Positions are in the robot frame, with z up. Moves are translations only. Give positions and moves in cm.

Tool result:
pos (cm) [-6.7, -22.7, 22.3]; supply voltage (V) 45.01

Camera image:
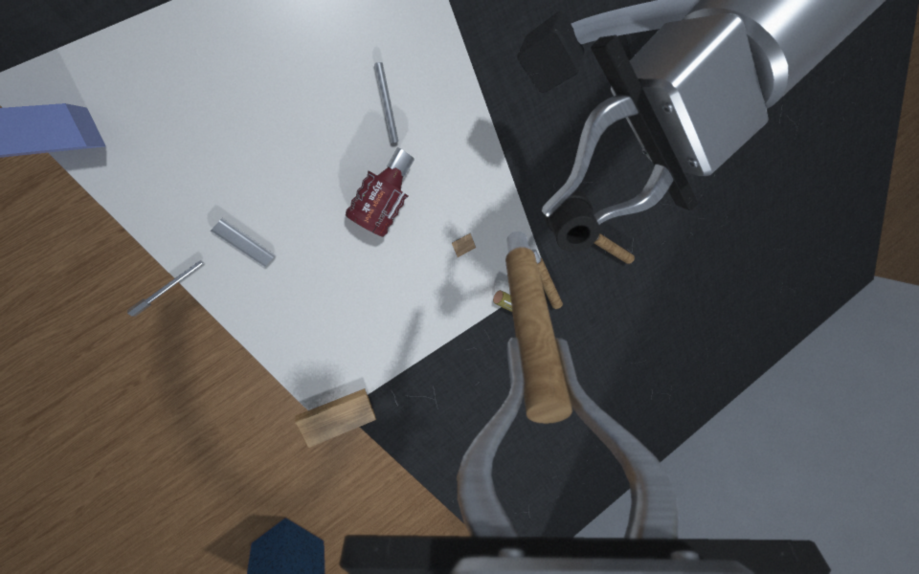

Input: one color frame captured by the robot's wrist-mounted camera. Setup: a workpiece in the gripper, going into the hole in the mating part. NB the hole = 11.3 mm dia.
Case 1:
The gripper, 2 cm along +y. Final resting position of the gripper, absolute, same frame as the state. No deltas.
[-6.7, -20.7, 22.3]

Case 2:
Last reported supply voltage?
45.01 V
